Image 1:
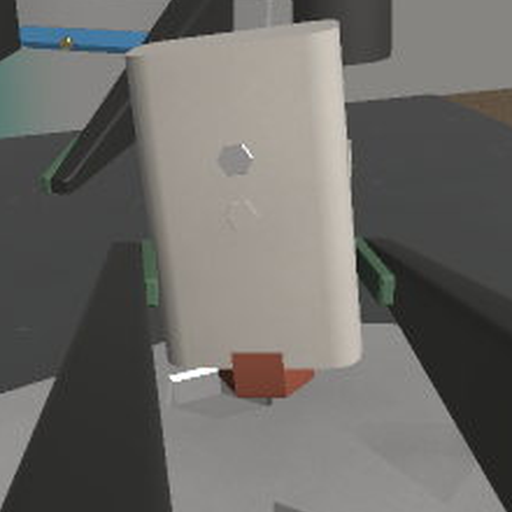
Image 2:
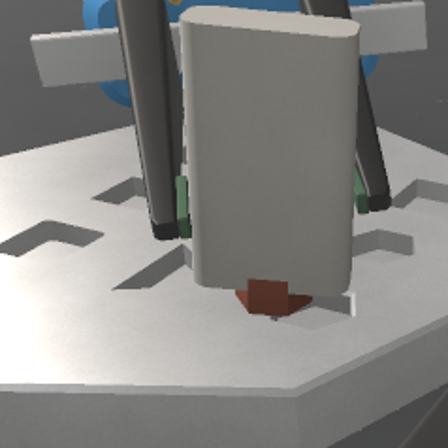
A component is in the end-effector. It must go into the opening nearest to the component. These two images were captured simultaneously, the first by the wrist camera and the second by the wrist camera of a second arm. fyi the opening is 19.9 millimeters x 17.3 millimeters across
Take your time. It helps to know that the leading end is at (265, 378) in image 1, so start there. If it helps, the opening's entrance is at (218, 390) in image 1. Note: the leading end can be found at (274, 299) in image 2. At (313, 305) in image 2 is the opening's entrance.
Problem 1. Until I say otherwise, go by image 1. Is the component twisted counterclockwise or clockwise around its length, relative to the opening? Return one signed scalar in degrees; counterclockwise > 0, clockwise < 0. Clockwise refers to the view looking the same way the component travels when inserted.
23
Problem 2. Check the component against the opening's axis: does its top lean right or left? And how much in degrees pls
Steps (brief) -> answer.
Leading end at (265, 378)
50 mm back along its center line: (237, 114)
If it were straight, that would be at (256, 111)
The difference has a component of 19.6 px left
At about 6.09 px/mm, that's 19.6 / 6.09 = 3.2 mm
Its top leans asin(3.2 / 50) = 4° that way, so its leading end points right
Answer: left, 4 deg
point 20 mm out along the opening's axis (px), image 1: (213, 291)
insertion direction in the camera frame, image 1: [0.11, 0.95, 0.30]
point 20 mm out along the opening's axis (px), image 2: (308, 226)
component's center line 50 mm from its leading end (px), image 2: (272, 84)
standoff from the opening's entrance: 2.2 mm
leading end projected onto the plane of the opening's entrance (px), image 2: (274, 308)
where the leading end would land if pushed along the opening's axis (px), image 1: (266, 389)
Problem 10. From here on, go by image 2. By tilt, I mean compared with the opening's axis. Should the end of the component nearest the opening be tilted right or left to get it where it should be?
right
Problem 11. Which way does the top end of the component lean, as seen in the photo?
Right
